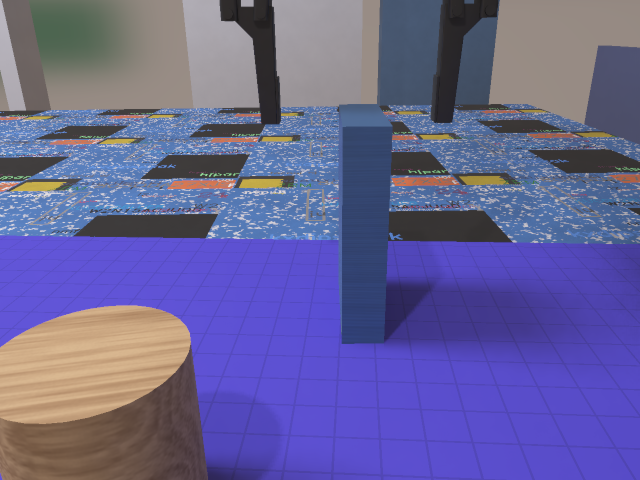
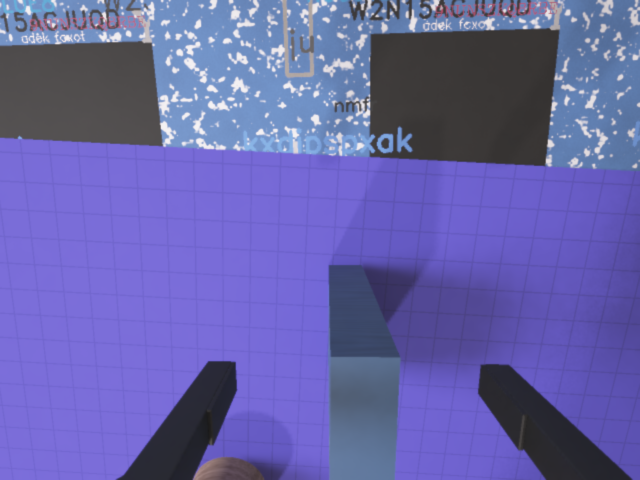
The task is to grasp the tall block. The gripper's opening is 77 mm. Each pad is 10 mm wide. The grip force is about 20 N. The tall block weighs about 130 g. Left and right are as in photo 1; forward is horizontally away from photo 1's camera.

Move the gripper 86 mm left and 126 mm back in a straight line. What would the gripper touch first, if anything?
The tall block
